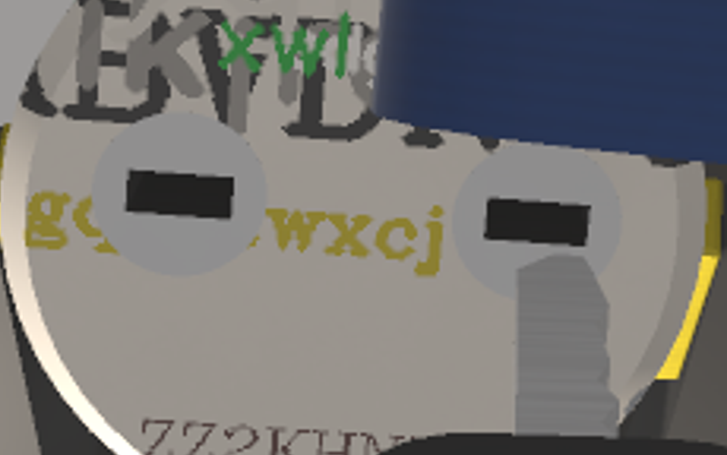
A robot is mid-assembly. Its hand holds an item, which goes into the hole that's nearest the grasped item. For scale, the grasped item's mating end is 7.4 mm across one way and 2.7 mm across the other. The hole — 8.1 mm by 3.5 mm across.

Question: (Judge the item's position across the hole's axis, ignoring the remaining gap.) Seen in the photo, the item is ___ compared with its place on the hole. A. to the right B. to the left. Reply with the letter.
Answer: A
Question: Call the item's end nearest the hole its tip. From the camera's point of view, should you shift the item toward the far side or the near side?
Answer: The far side
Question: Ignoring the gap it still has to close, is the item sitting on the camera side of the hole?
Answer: Yes
